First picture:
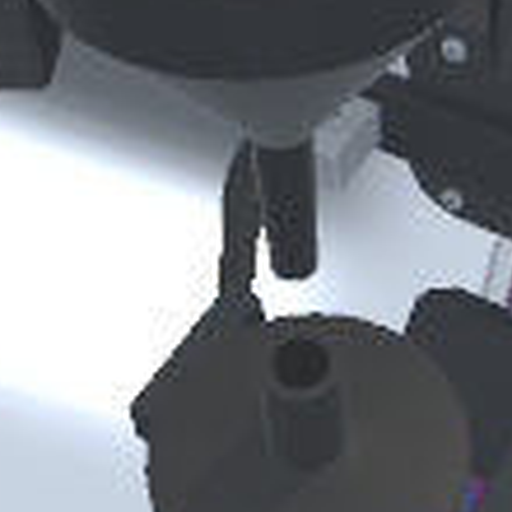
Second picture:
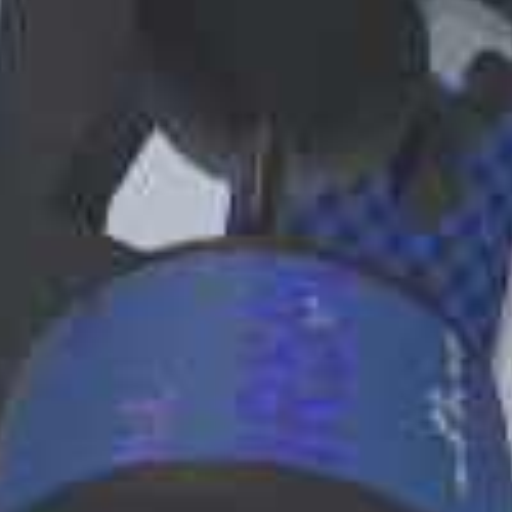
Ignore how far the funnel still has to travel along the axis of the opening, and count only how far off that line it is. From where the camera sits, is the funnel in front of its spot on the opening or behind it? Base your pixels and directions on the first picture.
in front

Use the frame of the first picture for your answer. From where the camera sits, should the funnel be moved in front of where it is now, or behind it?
behind
